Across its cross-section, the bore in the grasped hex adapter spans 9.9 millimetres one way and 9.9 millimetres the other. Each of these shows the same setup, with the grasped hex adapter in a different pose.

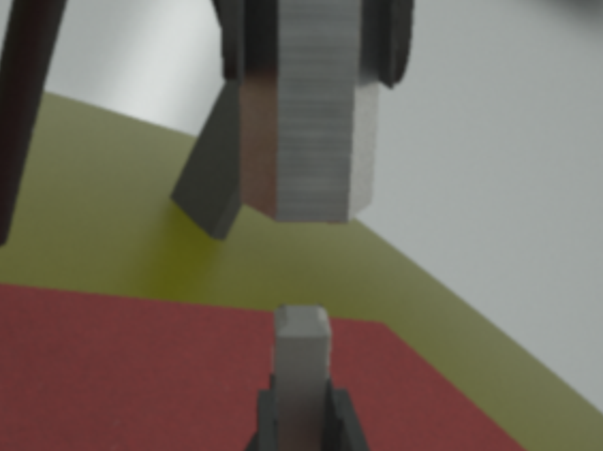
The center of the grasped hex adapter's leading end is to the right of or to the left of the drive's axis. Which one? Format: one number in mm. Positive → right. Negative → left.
0.0
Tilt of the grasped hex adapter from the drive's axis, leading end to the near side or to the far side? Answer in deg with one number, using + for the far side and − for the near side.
0
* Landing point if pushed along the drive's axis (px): [302, 312]

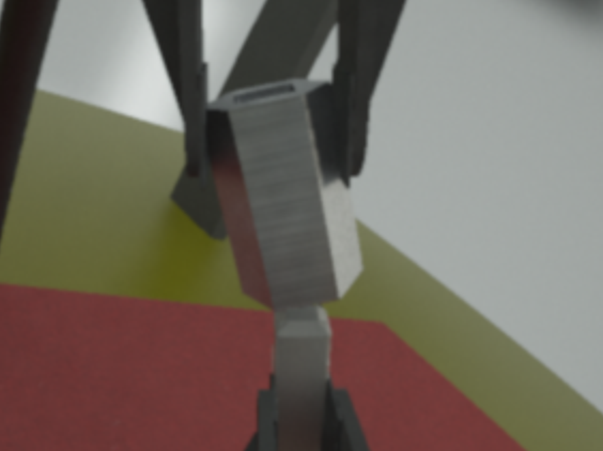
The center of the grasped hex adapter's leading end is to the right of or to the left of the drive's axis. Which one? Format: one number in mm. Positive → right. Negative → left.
-0.1
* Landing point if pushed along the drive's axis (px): [301, 306]

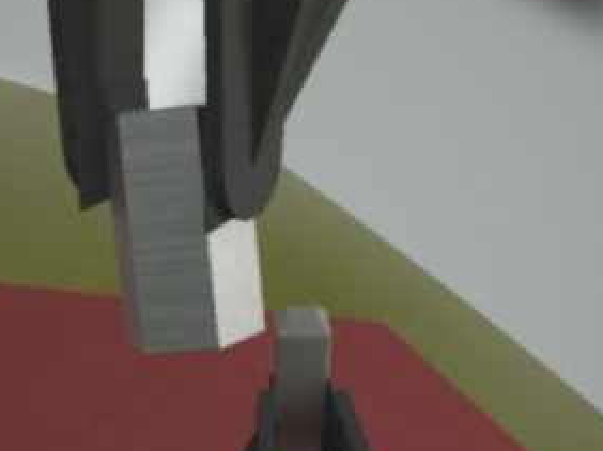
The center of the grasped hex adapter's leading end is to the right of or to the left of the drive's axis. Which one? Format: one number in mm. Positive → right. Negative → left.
-17.6
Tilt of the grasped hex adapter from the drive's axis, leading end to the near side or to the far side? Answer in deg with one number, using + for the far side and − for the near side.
-17
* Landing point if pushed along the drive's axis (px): [195, 354]

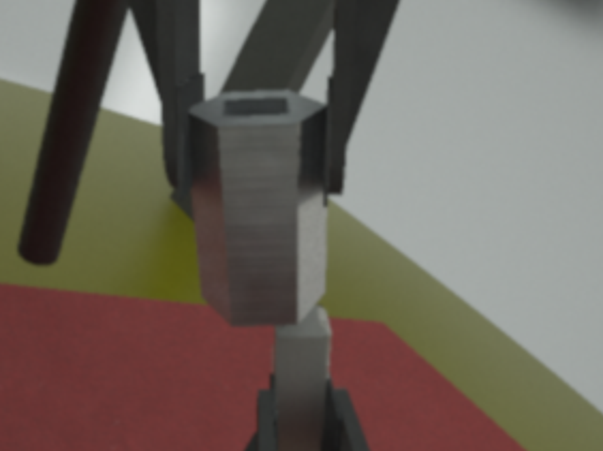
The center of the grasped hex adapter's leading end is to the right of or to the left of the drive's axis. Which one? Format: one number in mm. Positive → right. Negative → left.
-6.9
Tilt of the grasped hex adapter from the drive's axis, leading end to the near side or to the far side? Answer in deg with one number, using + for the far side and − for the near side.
6
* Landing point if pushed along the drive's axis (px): [263, 310]
